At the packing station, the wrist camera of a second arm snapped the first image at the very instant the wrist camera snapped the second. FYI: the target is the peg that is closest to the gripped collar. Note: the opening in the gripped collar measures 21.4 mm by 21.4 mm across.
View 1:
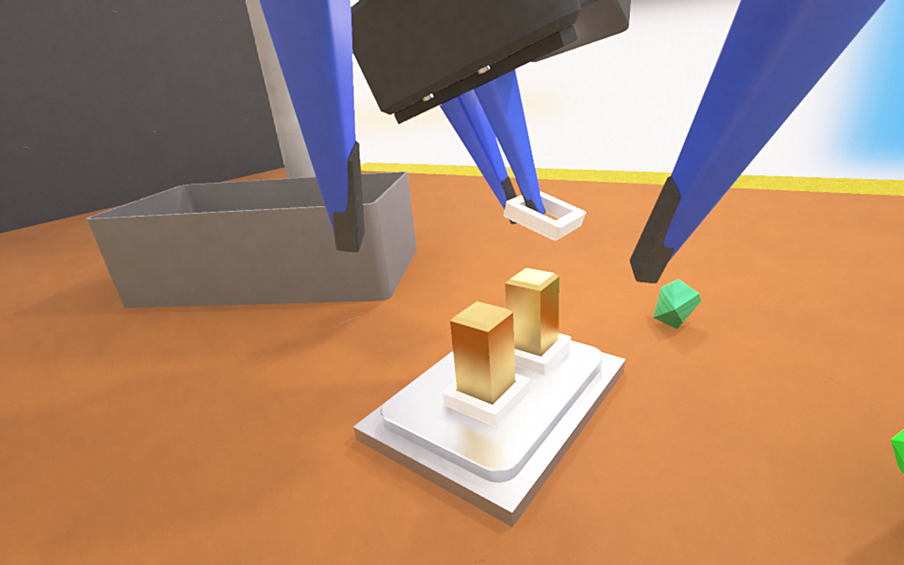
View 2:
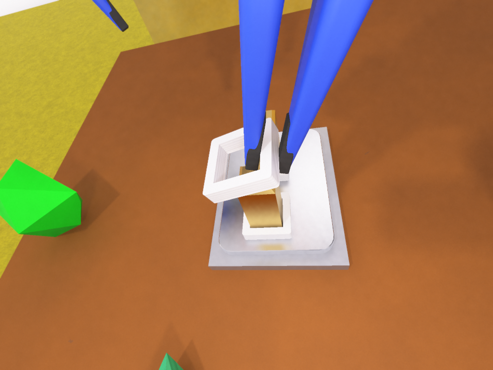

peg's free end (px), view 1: [532, 276]
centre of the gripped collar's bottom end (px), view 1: [542, 220]
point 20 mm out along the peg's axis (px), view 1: [531, 239]
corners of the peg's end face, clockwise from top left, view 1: [510, 278], [526, 268], [554, 273], [538, 284]
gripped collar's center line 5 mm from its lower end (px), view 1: [545, 211]
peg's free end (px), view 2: [256, 177]
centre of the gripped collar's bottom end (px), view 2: [246, 165]
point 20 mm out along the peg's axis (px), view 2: [248, 152]
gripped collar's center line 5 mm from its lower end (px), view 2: [240, 159]
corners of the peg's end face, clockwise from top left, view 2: [242, 166], [271, 164], [271, 188], [240, 190]
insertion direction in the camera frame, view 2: [0.20, 0.57, 0.79]
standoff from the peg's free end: 26 mm
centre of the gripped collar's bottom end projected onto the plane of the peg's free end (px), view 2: [256, 197]
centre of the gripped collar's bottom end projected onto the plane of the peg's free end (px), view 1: [542, 267]

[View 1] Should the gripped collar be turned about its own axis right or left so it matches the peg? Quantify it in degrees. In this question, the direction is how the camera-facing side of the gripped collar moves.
0°

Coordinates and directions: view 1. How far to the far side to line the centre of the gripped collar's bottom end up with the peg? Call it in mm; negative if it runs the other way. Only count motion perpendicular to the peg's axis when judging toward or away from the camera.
-12

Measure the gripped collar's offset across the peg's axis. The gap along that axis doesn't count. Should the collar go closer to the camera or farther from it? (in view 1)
Closer

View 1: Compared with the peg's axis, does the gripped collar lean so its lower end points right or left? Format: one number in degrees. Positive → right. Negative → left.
-16

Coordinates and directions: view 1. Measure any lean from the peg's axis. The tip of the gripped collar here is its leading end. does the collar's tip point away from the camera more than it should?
yes

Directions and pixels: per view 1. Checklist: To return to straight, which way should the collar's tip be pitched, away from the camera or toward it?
The tip should be pitched 7° toward the camera.
